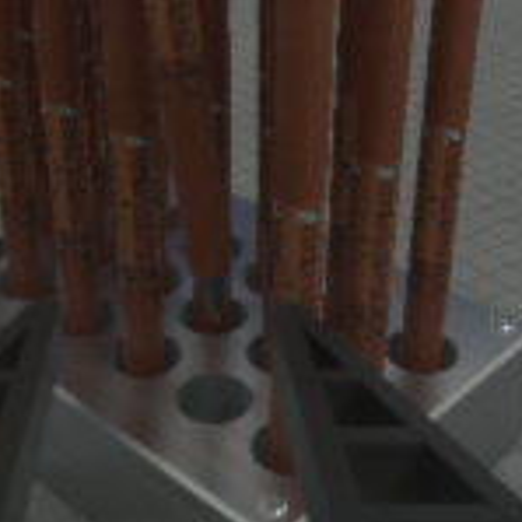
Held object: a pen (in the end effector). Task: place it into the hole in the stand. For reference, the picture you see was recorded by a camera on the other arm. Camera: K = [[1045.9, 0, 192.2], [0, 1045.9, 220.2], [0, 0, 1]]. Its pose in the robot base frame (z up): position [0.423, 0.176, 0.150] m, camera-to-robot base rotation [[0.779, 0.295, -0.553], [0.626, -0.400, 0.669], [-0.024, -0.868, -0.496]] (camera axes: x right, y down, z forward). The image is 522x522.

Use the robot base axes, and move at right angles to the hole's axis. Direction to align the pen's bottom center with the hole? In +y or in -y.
-y
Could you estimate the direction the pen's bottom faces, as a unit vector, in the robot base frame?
[0.12, 0.03, -0.99]
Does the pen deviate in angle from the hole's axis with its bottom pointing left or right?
right
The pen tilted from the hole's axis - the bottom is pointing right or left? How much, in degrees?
right, 6°
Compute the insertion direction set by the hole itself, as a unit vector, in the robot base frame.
[0.00, 0.00, -1.00]
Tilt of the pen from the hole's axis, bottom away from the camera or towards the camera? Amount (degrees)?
towards, 3°
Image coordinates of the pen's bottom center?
(217, 323)
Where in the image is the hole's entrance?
(214, 397)
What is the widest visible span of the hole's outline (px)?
79 px
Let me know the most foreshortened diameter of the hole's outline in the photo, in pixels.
51 px
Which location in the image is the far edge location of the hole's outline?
(213, 373)
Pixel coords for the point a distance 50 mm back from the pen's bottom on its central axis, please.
(176, 45)
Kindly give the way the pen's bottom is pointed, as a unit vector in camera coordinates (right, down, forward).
[0.13, 0.88, 0.45]
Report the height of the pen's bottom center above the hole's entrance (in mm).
15.4 mm
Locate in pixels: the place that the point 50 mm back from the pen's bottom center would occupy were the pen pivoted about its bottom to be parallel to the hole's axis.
(213, 48)
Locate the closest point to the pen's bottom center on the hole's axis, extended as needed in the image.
(212, 327)
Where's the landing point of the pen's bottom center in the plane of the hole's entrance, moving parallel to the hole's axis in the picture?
(218, 393)
